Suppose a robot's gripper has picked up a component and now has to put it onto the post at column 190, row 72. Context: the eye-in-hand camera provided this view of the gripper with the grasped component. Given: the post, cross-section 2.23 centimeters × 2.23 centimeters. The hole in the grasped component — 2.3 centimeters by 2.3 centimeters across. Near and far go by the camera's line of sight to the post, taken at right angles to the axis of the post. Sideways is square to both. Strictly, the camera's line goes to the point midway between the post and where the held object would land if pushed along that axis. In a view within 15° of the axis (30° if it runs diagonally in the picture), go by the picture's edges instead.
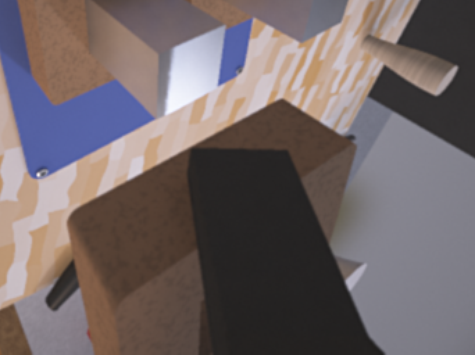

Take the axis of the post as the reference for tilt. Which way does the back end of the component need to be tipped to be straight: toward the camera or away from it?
The back end needs to be tipped away from the camera.
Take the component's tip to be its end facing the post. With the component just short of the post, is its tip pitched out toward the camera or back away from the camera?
Back away from the camera
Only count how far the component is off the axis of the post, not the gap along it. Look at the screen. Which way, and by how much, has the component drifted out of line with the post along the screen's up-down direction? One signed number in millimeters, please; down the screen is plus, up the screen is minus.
+28.4 mm
